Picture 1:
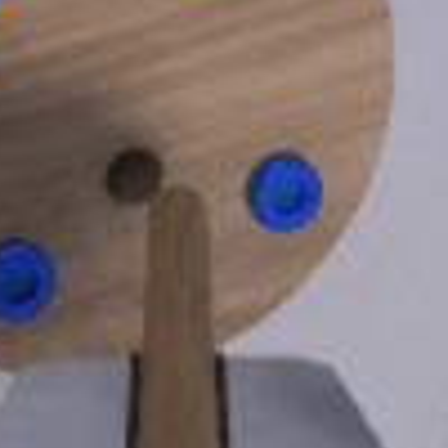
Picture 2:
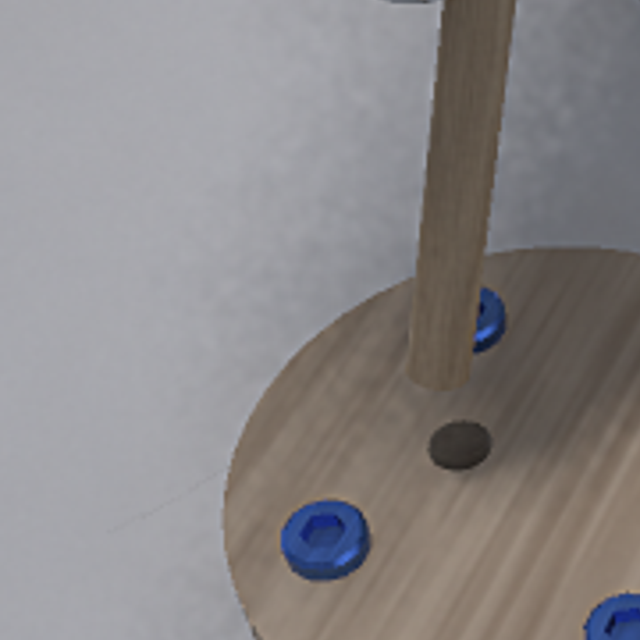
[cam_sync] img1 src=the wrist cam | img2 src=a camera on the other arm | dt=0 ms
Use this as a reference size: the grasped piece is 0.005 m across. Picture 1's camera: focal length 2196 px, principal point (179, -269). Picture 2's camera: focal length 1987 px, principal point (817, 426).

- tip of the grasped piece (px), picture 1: (178, 214)
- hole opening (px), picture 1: (133, 177)
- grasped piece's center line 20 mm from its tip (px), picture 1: (178, 301)
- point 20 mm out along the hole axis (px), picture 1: (213, 257)
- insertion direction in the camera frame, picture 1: [-0.33, -0.12, 0.94]
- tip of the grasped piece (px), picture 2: (438, 372)
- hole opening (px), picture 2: (459, 445)
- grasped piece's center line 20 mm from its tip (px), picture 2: (463, 149)
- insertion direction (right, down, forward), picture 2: [-0.01, 0.63, 0.78]
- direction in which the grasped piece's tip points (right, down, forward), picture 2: [-0.20, 0.80, 0.57]
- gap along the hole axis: 10.0 mm
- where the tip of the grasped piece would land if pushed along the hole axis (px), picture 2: (455, 450)
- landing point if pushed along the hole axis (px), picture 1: (140, 176)
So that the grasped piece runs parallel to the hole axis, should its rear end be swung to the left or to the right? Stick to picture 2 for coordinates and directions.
left
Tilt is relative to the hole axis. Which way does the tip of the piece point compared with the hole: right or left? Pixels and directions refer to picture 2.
Left
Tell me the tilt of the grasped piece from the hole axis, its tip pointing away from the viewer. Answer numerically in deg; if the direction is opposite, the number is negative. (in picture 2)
-12
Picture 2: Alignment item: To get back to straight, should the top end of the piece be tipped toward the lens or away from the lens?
The top end should be tipped 12° toward the lens.
